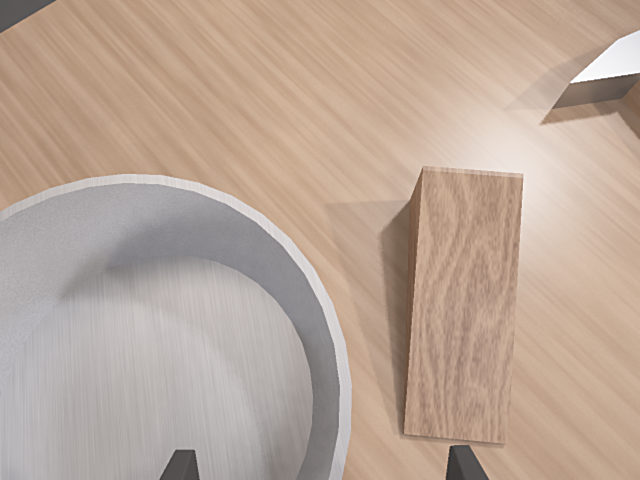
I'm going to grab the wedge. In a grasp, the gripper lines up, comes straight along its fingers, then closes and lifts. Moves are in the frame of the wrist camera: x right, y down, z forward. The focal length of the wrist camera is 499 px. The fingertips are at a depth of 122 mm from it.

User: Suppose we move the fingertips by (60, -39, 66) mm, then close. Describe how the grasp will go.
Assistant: The fingers miss it, and close on air.
